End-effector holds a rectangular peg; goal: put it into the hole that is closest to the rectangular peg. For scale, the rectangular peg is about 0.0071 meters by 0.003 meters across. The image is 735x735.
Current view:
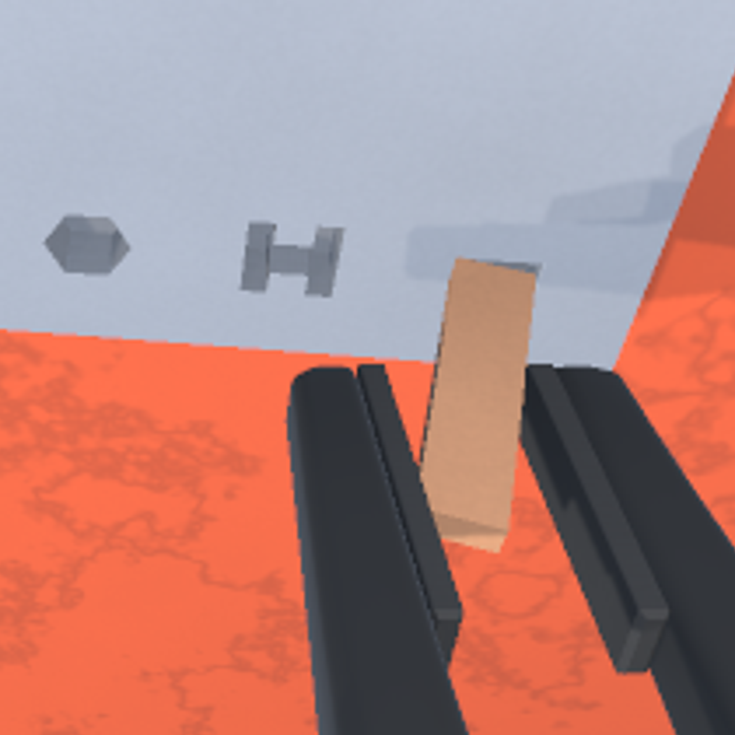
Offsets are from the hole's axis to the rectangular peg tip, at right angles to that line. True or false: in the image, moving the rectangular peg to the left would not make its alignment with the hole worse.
False
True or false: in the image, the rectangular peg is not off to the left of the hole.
False
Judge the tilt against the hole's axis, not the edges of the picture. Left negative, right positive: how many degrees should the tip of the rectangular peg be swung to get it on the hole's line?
-10.6°
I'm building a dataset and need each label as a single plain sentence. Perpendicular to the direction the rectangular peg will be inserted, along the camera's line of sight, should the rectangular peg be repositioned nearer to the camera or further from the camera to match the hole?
It should be repositioned further from the camera.
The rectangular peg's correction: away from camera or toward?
Away from the camera.
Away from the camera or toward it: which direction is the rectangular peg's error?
Toward the camera.
